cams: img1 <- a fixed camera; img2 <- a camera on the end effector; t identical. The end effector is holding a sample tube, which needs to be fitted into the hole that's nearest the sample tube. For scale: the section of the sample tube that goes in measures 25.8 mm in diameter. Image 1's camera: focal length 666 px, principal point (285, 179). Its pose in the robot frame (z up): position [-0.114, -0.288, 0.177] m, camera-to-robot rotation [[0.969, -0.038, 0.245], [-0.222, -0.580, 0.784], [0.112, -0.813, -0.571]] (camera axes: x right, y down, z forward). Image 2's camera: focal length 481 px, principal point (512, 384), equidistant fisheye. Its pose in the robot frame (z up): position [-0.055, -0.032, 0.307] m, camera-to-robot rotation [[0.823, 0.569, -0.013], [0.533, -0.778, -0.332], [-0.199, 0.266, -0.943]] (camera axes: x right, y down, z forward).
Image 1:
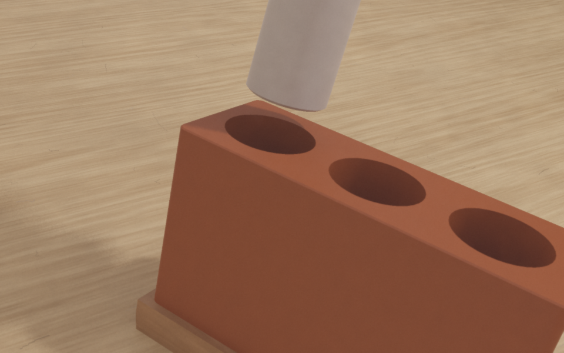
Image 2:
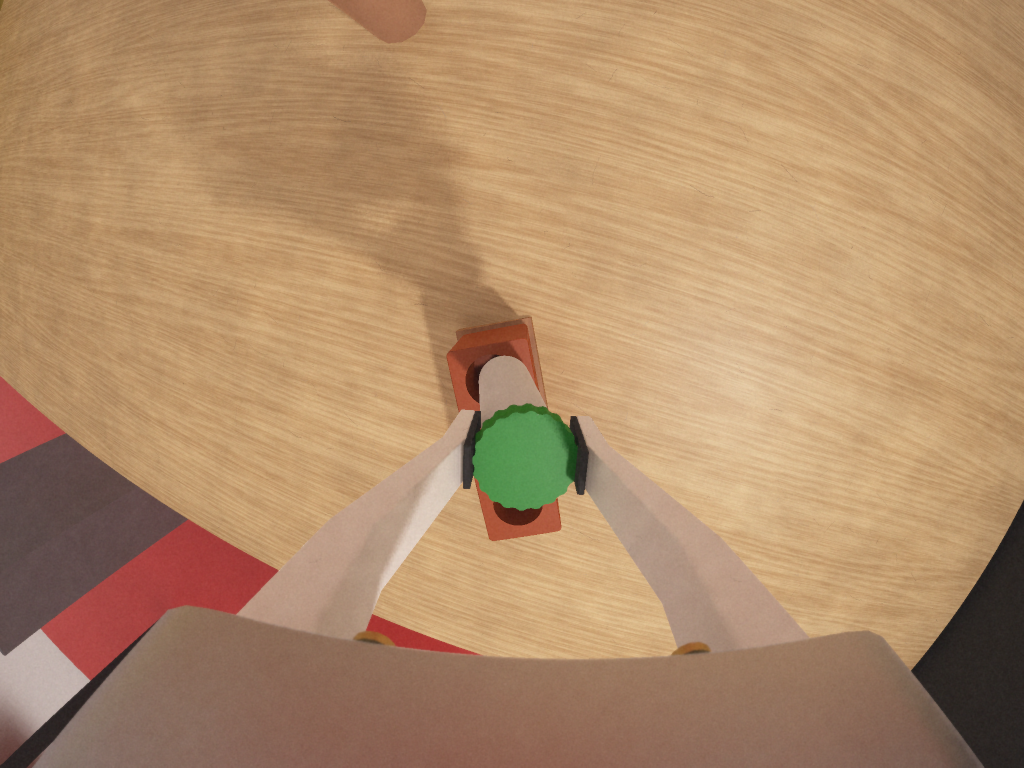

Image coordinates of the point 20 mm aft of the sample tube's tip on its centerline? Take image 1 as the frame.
(304, 34)

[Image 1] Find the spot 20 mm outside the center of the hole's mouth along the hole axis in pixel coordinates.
(284, 71)

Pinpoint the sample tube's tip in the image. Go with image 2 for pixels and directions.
(504, 380)

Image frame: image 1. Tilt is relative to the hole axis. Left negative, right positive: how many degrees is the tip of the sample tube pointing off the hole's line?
-4°

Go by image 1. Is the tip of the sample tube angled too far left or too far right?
Too far left

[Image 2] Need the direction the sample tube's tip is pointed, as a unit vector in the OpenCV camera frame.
[-0.08, -0.24, 0.97]

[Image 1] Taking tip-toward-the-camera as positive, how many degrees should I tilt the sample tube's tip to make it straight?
-4 degrees

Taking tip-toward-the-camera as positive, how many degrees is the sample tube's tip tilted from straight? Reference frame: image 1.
4 degrees

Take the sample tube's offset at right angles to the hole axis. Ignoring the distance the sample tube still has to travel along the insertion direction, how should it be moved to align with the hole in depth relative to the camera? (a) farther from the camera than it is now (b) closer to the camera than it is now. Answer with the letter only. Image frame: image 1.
b

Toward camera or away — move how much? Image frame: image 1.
6.9 mm toward the camera.

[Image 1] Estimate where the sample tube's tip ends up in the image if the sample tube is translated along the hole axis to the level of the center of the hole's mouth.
(279, 126)

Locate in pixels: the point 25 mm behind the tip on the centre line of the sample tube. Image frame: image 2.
(507, 393)

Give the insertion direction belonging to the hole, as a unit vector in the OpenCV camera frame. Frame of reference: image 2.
[0.02, -0.24, 0.97]

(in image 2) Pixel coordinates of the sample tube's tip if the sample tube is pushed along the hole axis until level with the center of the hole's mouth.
(505, 376)

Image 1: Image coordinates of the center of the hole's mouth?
(270, 133)

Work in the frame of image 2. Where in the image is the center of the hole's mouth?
(492, 380)

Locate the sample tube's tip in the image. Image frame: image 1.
(285, 97)

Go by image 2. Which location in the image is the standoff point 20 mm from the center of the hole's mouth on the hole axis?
(489, 390)

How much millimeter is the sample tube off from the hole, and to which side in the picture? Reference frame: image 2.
6.7 mm to the right
